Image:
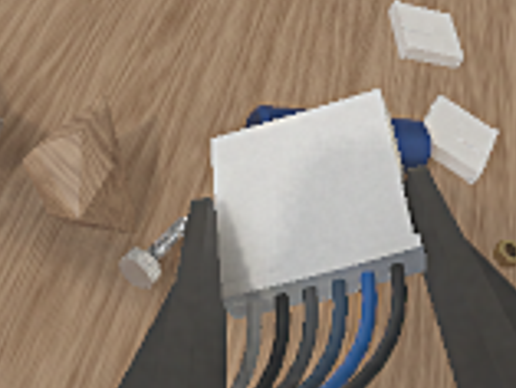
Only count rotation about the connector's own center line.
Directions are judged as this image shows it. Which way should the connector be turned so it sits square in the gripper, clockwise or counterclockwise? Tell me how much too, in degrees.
Clockwise, 13 degrees
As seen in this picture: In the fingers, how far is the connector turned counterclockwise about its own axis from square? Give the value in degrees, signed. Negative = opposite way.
+13
